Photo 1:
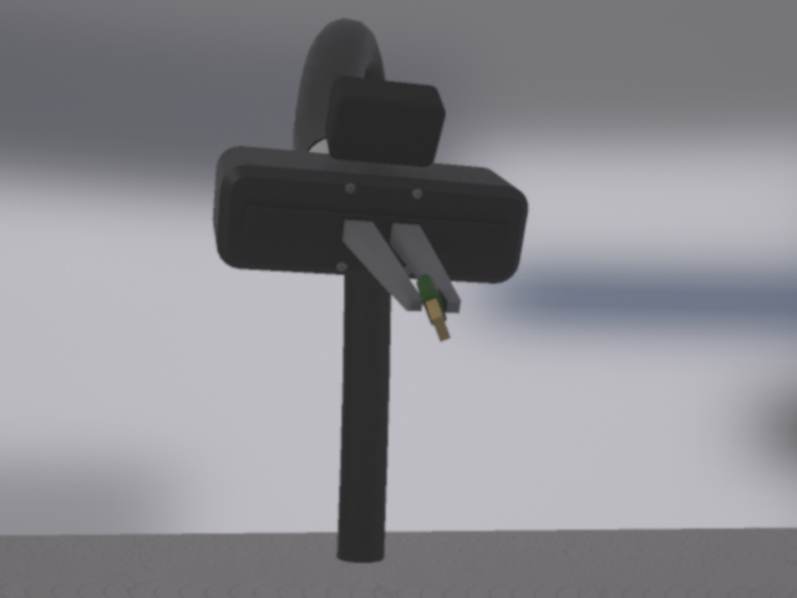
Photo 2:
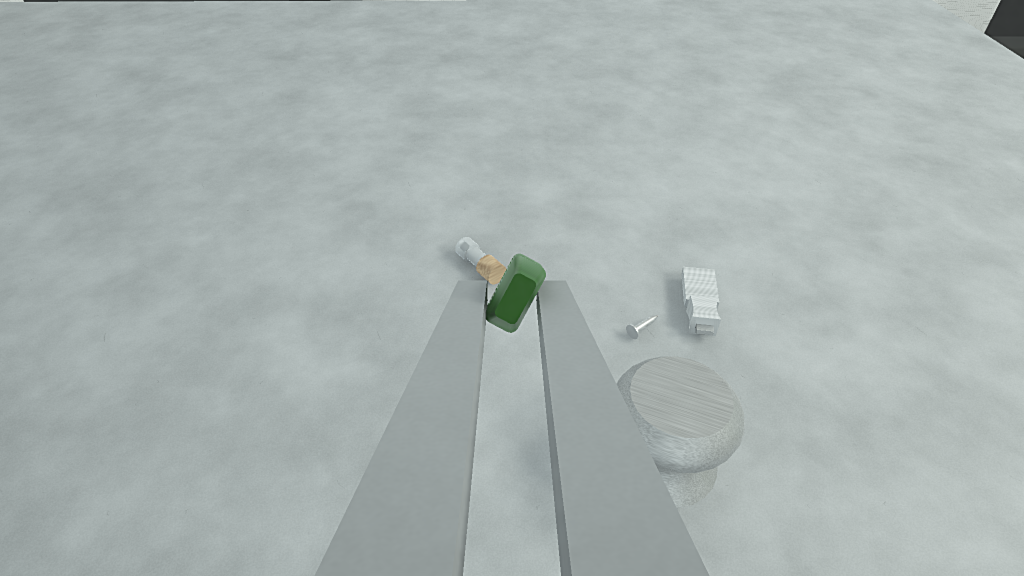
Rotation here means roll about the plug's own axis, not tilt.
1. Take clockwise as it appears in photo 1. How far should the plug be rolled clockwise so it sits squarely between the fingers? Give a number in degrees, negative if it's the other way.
28.2
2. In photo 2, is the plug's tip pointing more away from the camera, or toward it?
Away
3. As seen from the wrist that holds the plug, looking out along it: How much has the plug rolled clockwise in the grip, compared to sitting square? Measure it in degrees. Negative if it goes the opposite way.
28.2
